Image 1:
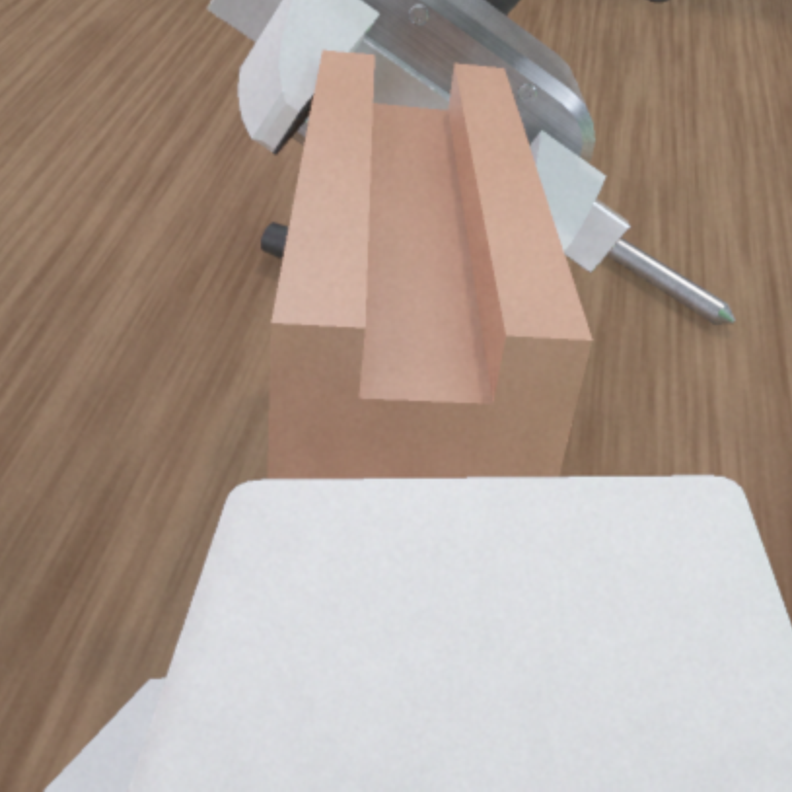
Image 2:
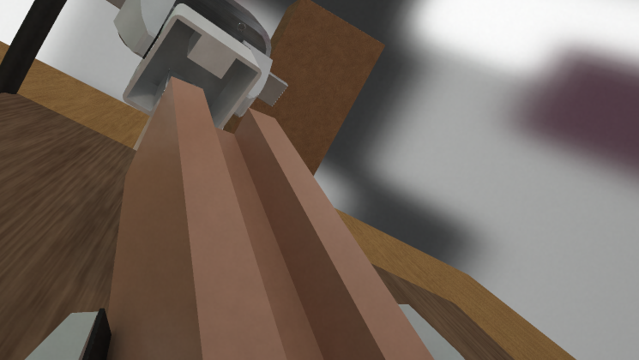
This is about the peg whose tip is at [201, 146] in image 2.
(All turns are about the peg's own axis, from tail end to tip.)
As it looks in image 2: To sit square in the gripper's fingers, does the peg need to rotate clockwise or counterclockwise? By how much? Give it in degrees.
counterclockwise, 28°

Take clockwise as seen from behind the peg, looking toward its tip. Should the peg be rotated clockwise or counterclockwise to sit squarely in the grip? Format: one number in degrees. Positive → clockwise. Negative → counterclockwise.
-28

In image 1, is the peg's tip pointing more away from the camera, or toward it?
toward
